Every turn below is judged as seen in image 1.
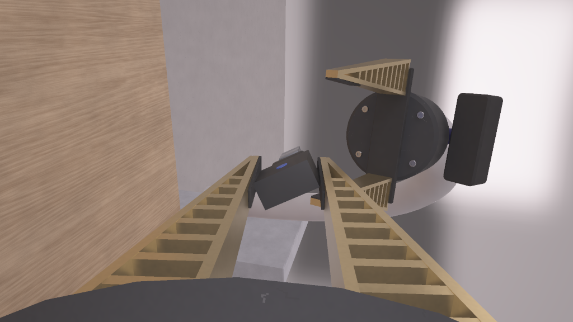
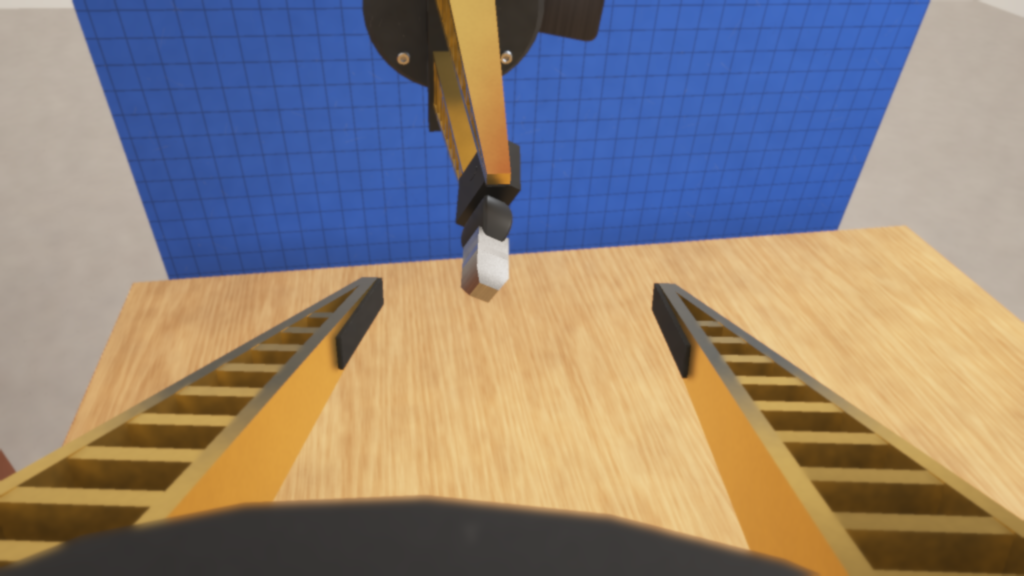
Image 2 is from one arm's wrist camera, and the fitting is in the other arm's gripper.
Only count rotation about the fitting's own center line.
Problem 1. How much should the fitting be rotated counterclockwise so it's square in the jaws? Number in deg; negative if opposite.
-26
